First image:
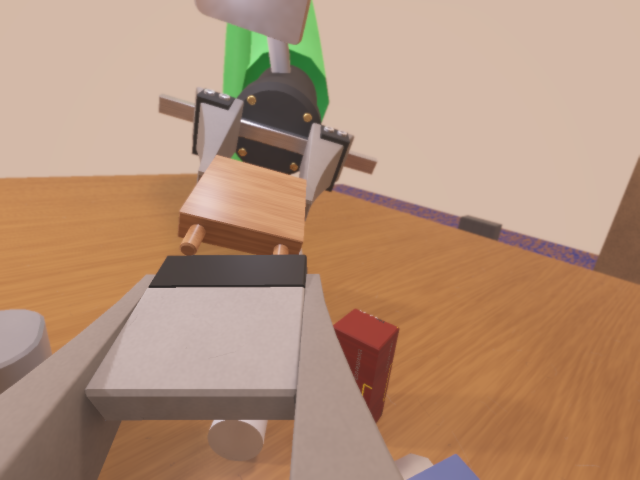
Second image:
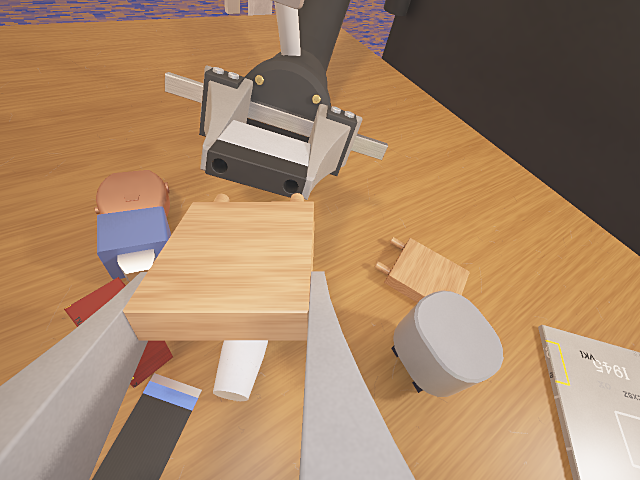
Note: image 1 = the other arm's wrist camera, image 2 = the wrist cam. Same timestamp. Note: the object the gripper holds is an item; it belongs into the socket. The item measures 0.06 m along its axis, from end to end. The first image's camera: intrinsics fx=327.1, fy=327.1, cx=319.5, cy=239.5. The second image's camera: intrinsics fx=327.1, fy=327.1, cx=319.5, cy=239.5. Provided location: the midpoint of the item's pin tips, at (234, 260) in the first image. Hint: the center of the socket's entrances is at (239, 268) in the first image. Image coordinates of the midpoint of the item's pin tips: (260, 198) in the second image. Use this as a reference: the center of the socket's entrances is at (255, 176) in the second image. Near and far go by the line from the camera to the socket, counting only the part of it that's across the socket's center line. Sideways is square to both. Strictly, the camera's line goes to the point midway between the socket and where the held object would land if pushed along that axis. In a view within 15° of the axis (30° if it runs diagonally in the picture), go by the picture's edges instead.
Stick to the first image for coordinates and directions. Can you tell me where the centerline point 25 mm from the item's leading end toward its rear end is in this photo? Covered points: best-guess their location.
(247, 218)
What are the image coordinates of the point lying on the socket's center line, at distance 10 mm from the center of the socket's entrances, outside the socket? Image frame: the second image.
(250, 188)
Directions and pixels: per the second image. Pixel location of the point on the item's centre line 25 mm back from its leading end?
(247, 237)
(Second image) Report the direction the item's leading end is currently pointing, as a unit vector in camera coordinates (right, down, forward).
[0.01, -0.59, 0.81]
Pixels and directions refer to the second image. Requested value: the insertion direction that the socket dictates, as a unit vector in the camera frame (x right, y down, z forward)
[0.02, -0.59, 0.81]
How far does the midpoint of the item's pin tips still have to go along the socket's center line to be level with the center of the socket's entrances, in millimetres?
8.4 mm
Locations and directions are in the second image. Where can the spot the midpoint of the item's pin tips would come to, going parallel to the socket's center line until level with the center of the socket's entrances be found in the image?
(263, 188)
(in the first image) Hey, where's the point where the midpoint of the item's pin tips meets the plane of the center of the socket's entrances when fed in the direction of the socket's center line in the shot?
(227, 279)
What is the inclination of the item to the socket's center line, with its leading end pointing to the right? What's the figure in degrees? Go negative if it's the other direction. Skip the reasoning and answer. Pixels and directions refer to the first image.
+1
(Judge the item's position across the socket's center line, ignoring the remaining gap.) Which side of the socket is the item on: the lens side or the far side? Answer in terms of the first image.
the far side
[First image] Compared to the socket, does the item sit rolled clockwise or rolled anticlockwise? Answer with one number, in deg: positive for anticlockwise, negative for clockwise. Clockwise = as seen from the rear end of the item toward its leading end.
+18
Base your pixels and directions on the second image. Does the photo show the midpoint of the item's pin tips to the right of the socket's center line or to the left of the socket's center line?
Right
